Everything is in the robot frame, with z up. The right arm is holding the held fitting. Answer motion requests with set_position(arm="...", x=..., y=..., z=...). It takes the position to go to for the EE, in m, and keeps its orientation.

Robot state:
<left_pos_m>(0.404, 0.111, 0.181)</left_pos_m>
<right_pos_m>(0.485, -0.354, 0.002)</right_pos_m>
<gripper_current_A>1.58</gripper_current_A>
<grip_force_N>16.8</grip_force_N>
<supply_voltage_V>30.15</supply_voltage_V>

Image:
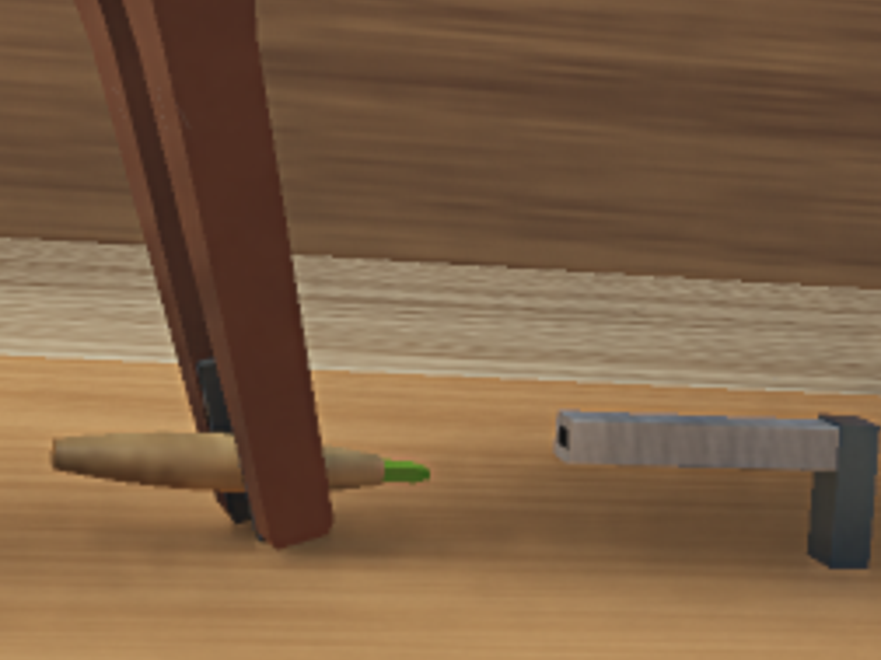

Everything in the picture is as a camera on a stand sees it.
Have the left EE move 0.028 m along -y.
set_position(arm="left", x=0.404, y=0.083, z=0.181)
